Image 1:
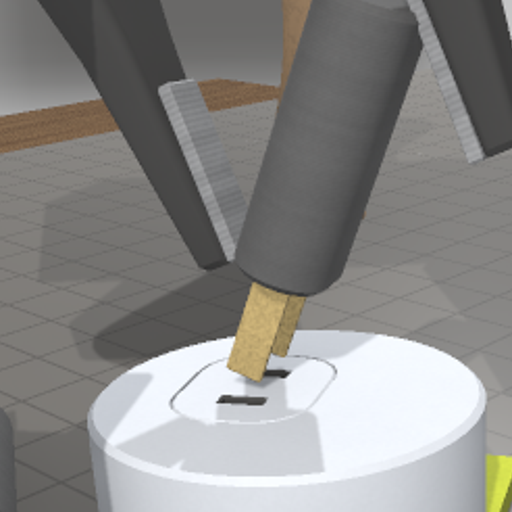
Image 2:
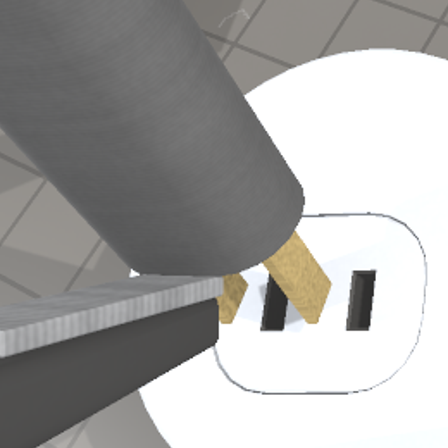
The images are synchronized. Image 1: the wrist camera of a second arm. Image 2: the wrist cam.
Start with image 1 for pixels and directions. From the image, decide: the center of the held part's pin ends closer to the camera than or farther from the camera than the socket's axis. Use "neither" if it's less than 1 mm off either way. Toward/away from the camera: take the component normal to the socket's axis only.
Farther
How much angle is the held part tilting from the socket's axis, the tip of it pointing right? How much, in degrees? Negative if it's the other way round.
-20
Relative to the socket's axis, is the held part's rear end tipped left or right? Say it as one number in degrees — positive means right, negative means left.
20
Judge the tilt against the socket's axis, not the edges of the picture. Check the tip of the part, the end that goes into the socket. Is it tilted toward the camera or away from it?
Away from it
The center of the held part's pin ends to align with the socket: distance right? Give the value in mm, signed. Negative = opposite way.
-1
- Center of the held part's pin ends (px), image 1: x=256, y=362
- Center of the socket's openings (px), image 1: x=254, y=386
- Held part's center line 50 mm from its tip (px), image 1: x=349, y=83
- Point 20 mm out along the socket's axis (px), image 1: x=246, y=273
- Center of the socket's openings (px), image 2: x=318, y=300
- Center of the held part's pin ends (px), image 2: x=278, y=305
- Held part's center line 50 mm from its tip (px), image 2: x=72, y=38
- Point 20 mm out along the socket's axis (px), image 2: x=242, y=269
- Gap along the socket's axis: 3 mm
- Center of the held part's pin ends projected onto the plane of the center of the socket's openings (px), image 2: x=287, y=308
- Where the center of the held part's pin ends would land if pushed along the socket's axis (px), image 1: x=257, y=376
